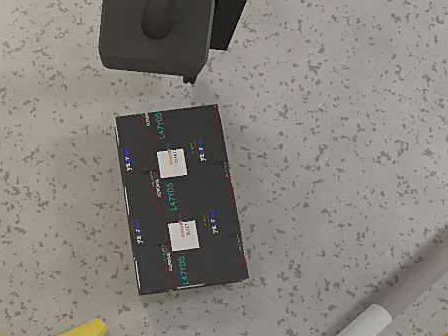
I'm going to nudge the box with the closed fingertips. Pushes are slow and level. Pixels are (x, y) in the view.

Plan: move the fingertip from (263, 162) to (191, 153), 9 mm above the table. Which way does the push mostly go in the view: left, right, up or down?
left

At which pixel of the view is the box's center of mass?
(178, 200)

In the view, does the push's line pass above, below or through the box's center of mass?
Above it

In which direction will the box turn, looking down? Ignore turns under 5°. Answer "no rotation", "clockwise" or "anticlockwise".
anticlockwise
